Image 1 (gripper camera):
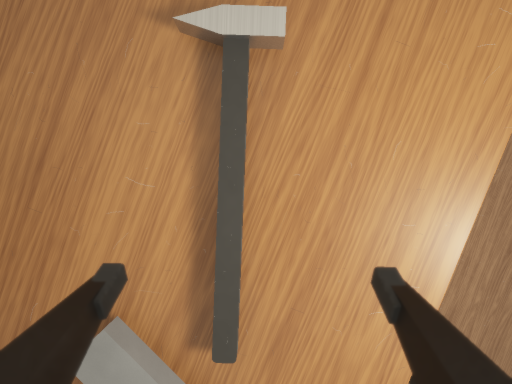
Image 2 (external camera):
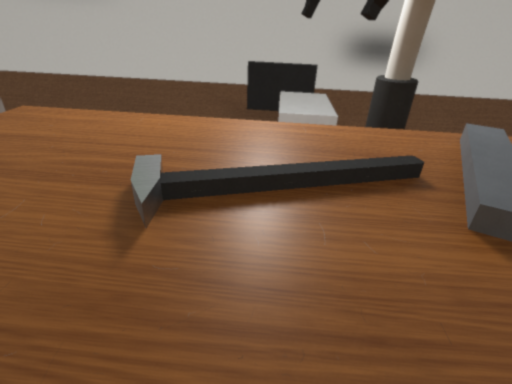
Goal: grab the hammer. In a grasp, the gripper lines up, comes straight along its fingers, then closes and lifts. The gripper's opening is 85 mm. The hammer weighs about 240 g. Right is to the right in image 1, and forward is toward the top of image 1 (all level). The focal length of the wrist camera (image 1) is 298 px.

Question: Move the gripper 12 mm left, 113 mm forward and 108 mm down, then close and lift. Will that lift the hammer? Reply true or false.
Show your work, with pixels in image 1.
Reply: Open fingertips: (176, 64) and (298, 65)
Their height above the table: 20 mm
Way in: clear.
Between the pads: nothing. They close 4 mm short of it.
Answer: false
